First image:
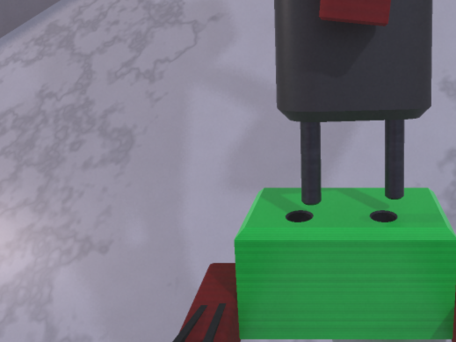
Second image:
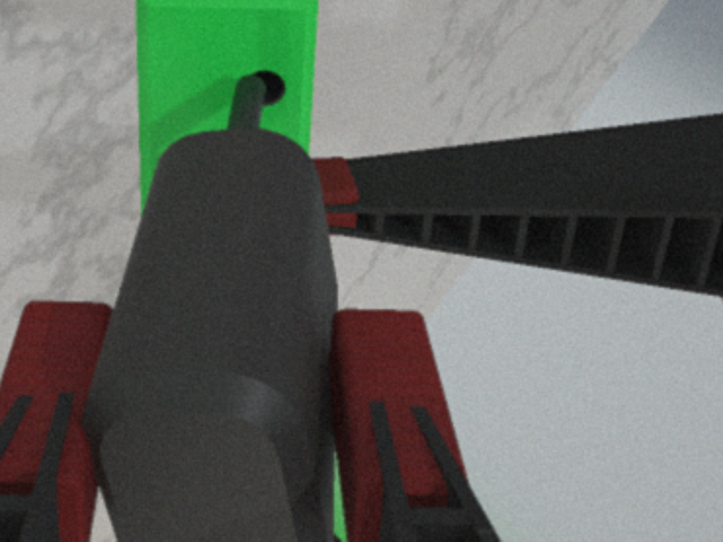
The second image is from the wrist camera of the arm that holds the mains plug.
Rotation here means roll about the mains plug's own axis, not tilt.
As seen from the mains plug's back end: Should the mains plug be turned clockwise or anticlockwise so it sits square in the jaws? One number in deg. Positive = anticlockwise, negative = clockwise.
-11
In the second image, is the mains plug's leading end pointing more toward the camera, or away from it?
away
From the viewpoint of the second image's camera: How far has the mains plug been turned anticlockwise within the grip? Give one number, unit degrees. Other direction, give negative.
11
